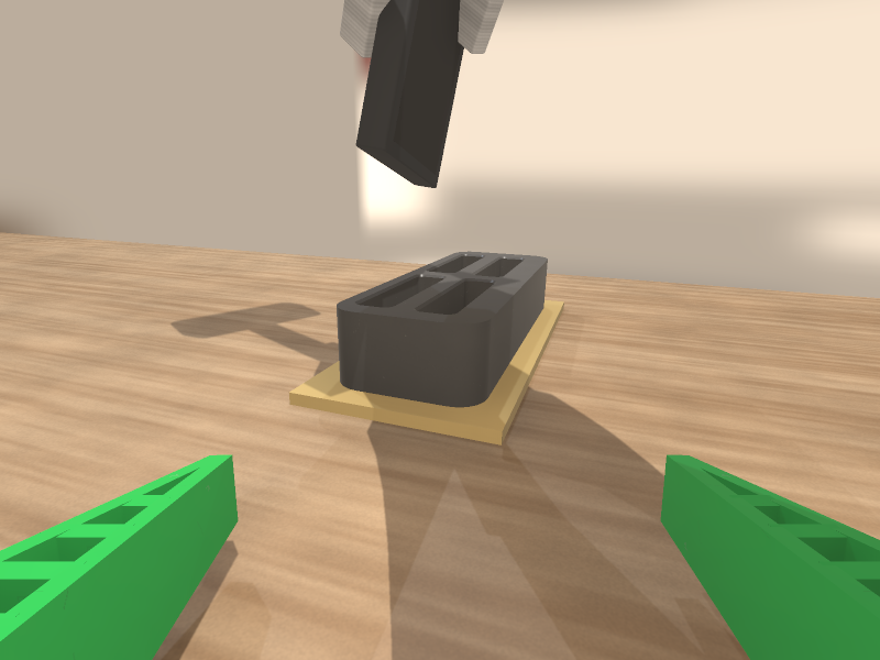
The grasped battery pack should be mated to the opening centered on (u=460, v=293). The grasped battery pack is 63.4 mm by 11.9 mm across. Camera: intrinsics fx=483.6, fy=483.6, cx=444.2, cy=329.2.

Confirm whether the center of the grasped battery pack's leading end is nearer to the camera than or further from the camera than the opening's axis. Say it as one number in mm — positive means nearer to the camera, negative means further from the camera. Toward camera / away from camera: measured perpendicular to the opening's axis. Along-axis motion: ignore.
-9
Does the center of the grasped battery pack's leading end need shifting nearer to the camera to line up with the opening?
yes
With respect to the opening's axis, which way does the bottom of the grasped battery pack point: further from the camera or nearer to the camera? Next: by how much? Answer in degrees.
nearer, 9.9°
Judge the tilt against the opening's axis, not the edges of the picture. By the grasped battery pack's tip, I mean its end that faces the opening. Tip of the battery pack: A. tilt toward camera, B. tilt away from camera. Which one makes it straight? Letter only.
B
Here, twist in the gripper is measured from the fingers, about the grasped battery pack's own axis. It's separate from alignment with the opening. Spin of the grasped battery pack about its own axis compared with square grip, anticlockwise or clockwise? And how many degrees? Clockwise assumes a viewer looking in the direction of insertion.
anticlockwise, 30.3°
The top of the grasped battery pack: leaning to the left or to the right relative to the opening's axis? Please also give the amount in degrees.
right, 10.9°
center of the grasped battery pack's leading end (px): (401, 170)
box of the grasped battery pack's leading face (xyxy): [355, 146, 435, 188]
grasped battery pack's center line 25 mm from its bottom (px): (413, 108)
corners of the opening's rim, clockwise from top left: (414, 310), (466, 278), (495, 280), (452, 314)
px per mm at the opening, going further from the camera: 0.5
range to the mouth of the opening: 20.9 cm
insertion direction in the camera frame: [-0.02, 0.95, 0.30]
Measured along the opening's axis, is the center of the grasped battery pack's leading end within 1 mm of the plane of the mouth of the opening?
no
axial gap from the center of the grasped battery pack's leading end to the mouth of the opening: 50 mm
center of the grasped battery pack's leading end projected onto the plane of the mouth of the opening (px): (402, 288)
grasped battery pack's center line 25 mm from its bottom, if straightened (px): (400, 104)
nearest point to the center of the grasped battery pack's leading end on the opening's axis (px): (463, 171)
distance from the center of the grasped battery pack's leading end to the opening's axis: 27 mm
